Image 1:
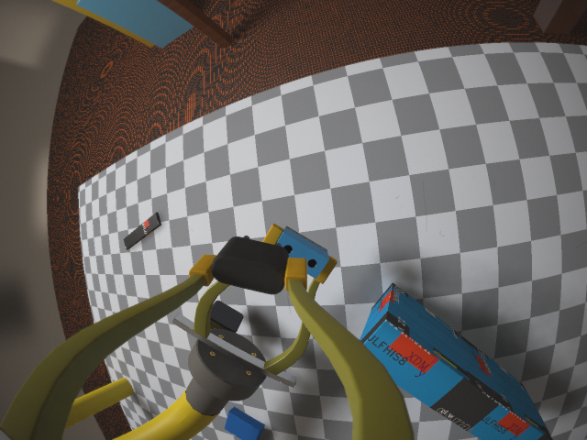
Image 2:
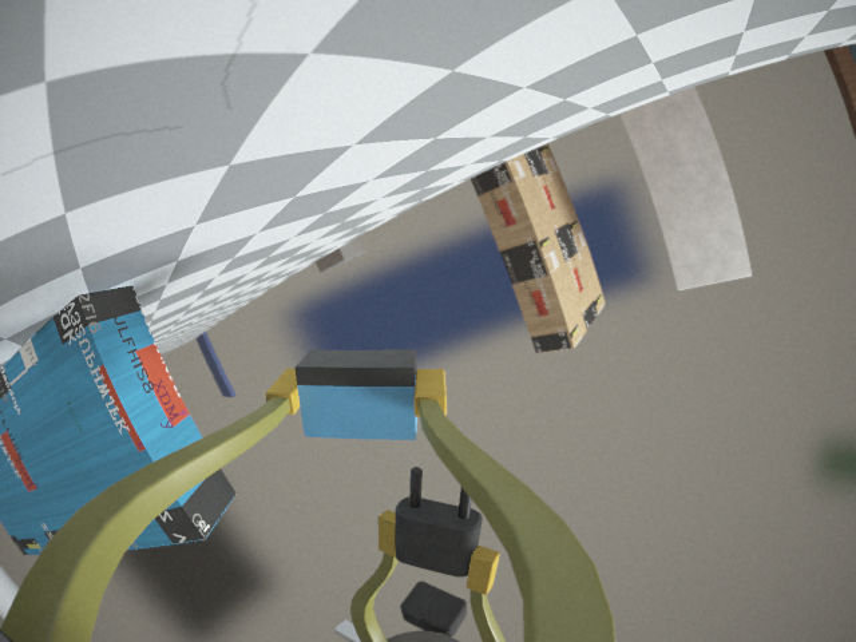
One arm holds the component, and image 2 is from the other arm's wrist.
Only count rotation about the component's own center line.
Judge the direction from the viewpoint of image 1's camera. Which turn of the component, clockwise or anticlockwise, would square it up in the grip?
Anticlockwise
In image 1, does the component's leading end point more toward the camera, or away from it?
Away
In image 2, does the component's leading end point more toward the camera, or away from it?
Toward
